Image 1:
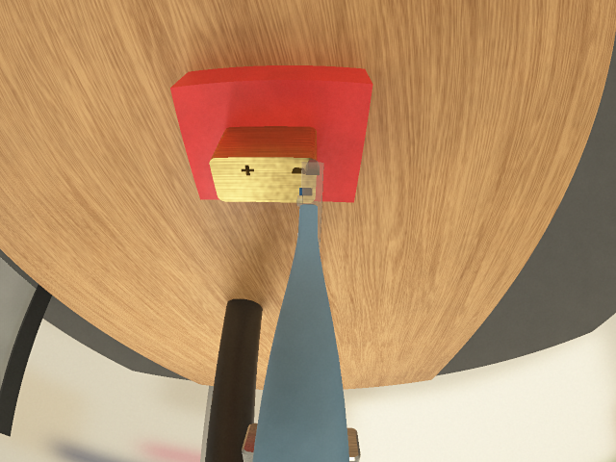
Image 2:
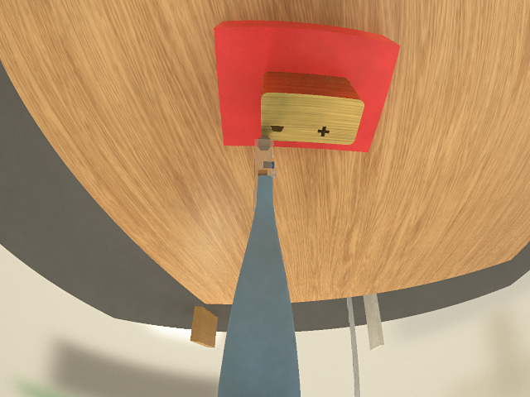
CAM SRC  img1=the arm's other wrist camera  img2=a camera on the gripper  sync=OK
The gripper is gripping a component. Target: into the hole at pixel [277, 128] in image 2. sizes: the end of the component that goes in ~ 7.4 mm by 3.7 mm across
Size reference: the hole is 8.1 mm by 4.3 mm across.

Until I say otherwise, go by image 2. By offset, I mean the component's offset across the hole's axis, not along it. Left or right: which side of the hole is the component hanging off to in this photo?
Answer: left
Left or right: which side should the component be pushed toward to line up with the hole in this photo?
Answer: right
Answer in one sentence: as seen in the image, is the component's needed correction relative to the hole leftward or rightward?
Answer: Its needed correction is rightward.
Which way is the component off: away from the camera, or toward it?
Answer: away
